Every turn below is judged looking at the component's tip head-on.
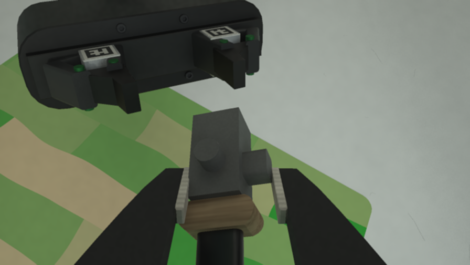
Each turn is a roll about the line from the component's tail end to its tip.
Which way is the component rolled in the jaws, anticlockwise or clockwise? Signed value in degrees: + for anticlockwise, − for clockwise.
-17
